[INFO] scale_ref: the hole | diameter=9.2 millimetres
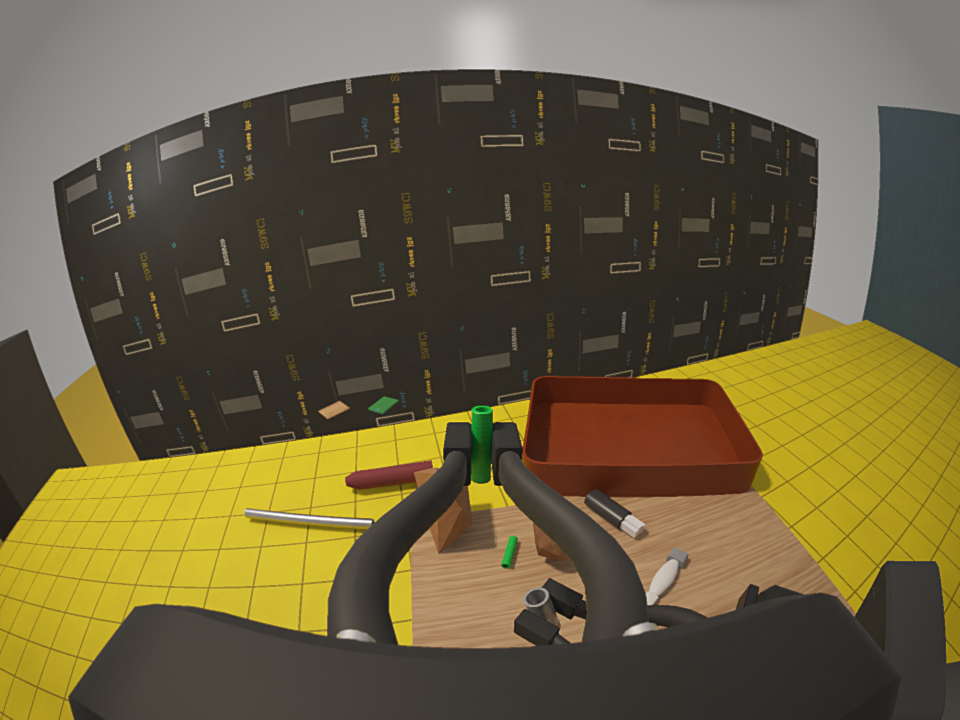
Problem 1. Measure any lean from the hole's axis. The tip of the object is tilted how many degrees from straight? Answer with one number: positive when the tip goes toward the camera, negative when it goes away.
-5°
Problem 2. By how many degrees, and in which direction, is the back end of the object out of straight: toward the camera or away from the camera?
5°, toward the camera
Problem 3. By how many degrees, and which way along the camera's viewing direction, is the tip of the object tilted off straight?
5° away from the camera
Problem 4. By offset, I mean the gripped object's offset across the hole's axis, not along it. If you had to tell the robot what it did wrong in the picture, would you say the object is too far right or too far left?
I'd say it's too far left.
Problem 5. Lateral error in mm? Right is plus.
-2 mm
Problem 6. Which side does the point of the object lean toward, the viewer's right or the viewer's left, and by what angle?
The viewer's left, 20°
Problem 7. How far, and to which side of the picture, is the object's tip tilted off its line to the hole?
20° to the left
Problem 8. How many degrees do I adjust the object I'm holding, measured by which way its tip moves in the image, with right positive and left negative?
20°
